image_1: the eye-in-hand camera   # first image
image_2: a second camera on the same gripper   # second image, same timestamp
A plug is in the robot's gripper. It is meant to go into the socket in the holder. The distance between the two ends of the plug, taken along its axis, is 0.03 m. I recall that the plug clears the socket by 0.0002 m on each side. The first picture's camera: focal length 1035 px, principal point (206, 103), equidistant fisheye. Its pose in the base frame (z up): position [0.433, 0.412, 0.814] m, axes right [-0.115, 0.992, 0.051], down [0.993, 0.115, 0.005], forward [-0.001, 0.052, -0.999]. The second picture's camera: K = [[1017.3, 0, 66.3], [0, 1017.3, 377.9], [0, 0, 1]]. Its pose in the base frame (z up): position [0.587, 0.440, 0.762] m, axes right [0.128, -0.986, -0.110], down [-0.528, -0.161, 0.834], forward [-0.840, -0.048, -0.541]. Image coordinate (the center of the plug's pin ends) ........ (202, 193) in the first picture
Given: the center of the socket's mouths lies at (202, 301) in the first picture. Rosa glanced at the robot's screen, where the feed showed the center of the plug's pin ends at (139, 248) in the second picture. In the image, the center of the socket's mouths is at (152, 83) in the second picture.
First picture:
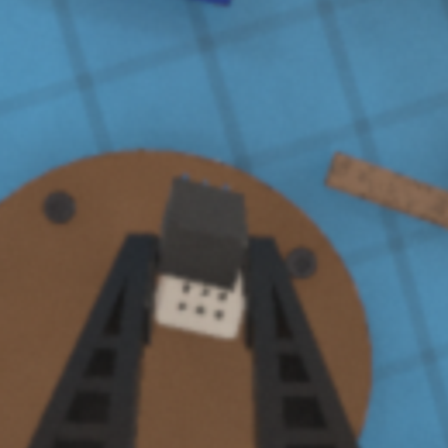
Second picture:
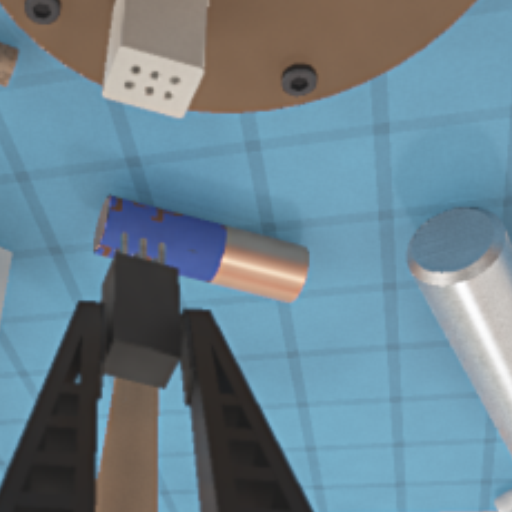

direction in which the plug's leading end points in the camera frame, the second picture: [0.05, -0.71, 0.71]

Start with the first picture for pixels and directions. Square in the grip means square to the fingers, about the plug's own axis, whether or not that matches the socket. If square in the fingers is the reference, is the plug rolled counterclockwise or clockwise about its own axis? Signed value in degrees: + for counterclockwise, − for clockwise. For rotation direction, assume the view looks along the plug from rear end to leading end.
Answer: -13
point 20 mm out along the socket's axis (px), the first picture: (208, 324)
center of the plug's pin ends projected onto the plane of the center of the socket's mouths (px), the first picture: (198, 184)

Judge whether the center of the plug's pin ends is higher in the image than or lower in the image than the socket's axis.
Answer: higher

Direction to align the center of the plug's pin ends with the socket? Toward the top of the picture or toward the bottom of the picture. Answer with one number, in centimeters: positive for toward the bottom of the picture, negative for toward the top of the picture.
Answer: 2.20

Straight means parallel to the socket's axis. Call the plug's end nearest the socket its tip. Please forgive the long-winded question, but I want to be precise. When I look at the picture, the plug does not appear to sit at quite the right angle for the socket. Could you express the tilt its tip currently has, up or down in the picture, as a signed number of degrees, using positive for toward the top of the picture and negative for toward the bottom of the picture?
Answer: +12°

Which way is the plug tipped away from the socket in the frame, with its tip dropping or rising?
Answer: rising
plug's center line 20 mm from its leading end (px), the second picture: (139, 322)
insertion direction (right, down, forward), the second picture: [0.11, -0.83, 0.54]

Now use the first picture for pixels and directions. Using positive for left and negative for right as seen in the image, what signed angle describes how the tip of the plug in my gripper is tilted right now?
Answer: -3°
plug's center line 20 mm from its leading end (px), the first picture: (202, 233)

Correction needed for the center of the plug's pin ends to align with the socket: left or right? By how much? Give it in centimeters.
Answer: 0.08 cm right

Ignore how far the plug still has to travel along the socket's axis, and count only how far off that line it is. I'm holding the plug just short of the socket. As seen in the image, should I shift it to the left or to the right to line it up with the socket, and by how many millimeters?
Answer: To the right, 0.8 mm
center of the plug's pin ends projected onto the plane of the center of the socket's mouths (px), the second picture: (146, 175)
